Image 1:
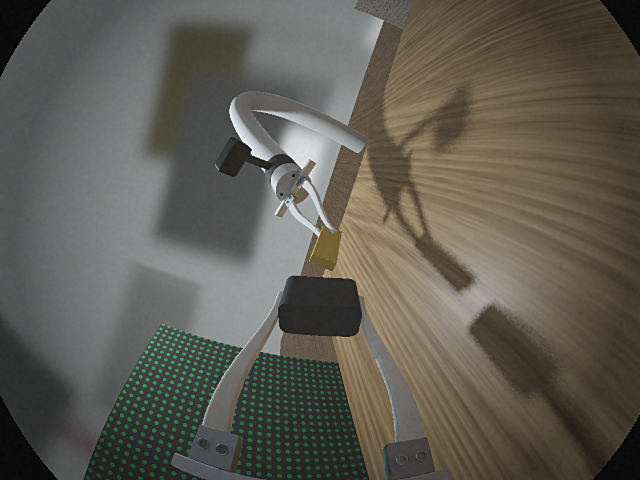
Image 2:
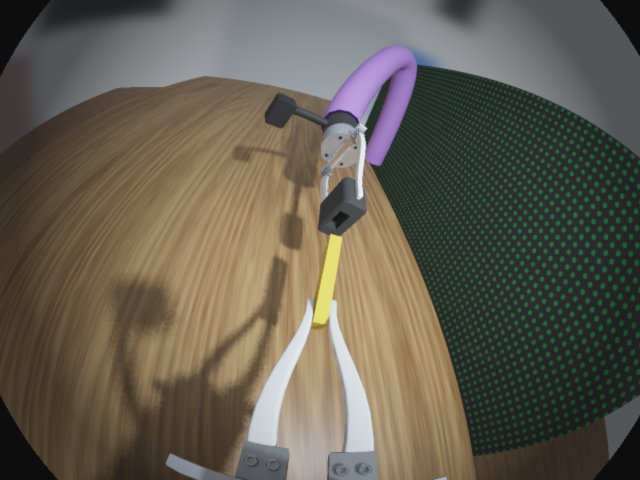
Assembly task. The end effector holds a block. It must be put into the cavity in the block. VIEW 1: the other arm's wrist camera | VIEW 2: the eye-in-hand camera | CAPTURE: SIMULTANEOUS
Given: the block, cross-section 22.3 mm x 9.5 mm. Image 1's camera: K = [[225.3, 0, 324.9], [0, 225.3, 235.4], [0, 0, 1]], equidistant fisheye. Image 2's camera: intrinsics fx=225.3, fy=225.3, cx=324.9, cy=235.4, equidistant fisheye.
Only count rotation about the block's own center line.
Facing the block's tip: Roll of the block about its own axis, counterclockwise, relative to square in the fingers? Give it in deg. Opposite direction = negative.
+11
